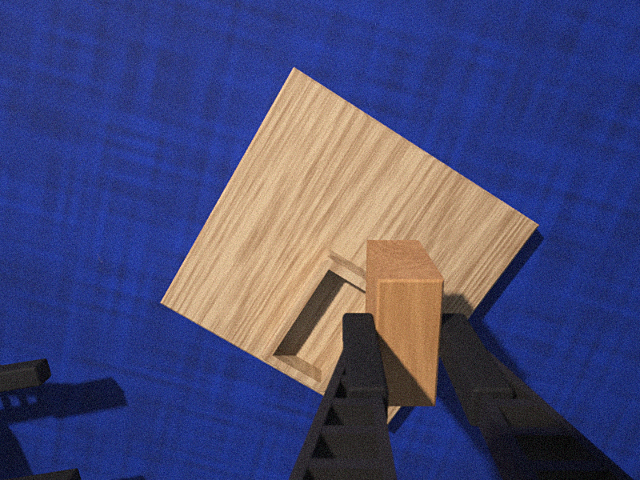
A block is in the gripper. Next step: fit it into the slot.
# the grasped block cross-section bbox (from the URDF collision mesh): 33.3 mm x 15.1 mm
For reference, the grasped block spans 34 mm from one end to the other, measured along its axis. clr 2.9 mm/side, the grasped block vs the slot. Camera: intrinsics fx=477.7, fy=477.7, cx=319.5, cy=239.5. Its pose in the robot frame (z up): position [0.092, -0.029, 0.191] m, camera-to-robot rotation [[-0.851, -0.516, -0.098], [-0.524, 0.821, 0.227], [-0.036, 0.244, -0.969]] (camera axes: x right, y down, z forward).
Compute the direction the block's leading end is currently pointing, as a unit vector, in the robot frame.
[0.03, -0.02, -1.00]
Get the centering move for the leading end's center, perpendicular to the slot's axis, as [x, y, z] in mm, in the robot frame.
[6.1, 29.1, 0.0]
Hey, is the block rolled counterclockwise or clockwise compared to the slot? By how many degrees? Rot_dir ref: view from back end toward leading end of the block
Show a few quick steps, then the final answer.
Across its leading end, its midline runs from (367, 292) to (413, 292)
Matched to the slot, that would run from (371, 280) to (409, 303)
So it's rolled about 32° counterclockwise
Final answer: 32° counterclockwise
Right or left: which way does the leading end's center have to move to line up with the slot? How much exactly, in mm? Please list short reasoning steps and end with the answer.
Leading end at (390, 292), slot at (324, 328)
Gap along the axis ≈ 20.8 mm
Pushed straight in, it lands at (384, 271)
Its miss has a component of 64.2 px right
Scale that way ≈ 2.85 px/mm
Offset = 64.2 / 2.85 = 22.5 mm
Final answer: 22.5 mm left
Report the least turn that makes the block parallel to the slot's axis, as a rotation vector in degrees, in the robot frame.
[1, 2, 0]
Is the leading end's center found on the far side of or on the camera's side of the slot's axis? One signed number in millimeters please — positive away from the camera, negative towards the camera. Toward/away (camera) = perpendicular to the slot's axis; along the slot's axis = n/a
-19.5
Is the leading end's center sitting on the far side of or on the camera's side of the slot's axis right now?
camera's side
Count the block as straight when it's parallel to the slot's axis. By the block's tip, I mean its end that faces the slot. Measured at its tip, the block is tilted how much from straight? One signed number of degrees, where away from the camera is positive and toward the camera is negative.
-2°
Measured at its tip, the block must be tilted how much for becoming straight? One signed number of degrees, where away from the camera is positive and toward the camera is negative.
+2°
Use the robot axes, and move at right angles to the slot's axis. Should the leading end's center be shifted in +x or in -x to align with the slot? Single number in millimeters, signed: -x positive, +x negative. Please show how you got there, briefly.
Move right ≈ -22.5 mm, along [-0.79, -0.61, 0.00]
Move away from the camera ≈ 19.5 mm, along [-0.61, 0.79, 0.00]
x: -22.5 × -0.79 + 19.5 × -0.61 = 5.9 mm
Final answer: -5.9
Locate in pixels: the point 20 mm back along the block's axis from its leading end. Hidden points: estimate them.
(399, 321)
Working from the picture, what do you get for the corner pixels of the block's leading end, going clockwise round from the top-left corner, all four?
(368, 241), (416, 241), (411, 340), (366, 340)
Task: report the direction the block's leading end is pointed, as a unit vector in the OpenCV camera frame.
[0.02, -0.27, 0.96]
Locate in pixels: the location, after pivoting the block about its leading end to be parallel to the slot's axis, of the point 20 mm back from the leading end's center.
(398, 319)
